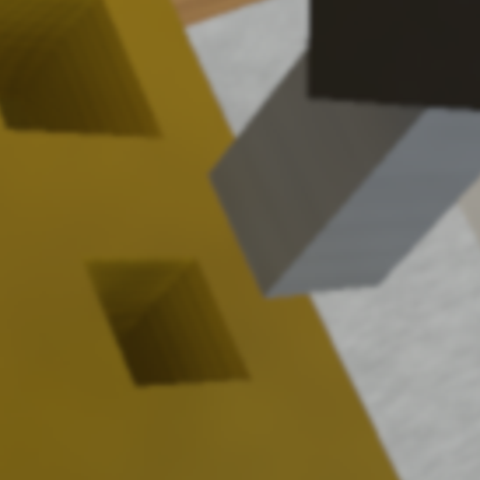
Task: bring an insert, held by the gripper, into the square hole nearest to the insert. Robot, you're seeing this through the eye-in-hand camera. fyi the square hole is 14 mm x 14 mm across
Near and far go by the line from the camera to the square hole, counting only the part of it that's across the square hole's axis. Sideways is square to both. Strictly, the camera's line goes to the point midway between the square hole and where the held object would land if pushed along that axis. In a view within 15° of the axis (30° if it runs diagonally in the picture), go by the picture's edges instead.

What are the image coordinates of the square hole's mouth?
[167, 319]
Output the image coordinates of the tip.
[293, 231]
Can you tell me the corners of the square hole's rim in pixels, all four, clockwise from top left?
[81, 258], [196, 257], [251, 379], [135, 387]
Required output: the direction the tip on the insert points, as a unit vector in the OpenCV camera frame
[-0.55, 0.65, 0.53]
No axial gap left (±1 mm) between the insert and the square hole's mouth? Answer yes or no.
no
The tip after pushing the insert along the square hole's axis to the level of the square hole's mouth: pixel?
[211, 316]
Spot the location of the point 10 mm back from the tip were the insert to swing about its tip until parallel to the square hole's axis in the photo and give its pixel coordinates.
[356, 166]
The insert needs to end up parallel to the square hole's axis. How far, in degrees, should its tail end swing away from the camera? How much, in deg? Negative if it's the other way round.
+5
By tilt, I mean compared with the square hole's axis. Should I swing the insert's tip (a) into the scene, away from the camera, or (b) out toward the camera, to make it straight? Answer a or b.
b
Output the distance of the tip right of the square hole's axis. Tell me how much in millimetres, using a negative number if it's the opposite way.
+2.8
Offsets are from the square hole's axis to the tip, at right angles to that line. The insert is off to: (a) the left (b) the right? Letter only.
b
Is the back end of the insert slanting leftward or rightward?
It slants leftward.
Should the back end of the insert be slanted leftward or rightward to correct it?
It should be slanted rightward.
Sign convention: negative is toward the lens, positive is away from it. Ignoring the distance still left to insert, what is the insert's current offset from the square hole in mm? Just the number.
4.8
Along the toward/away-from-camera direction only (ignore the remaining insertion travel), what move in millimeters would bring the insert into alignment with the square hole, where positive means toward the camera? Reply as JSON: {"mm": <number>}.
{"mm": 4.8}
